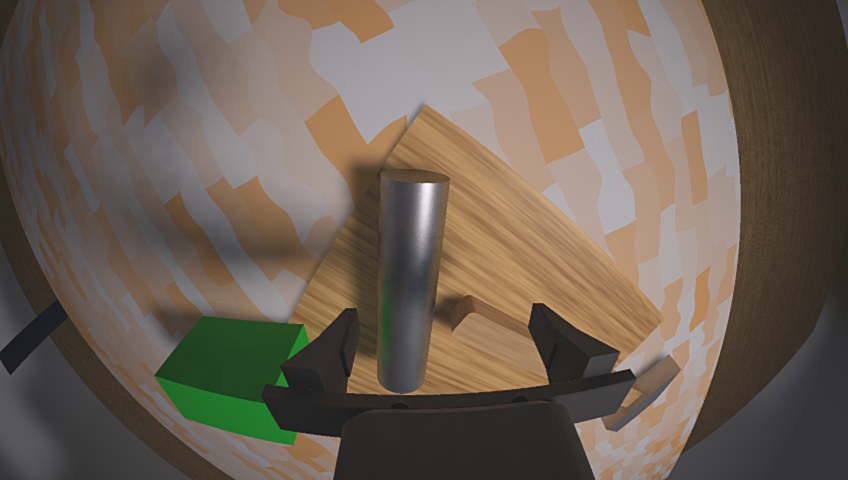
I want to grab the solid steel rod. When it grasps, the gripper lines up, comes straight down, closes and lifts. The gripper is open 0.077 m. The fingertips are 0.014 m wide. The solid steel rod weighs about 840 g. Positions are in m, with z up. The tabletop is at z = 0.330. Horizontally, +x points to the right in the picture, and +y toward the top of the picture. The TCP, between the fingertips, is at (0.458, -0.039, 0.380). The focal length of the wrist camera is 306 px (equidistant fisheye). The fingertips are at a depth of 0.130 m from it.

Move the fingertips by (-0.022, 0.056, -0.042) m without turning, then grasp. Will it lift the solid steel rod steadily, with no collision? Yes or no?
No

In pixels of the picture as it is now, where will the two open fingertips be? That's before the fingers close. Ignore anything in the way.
(322, 175) and (475, 171)

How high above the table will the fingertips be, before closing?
0.008 m
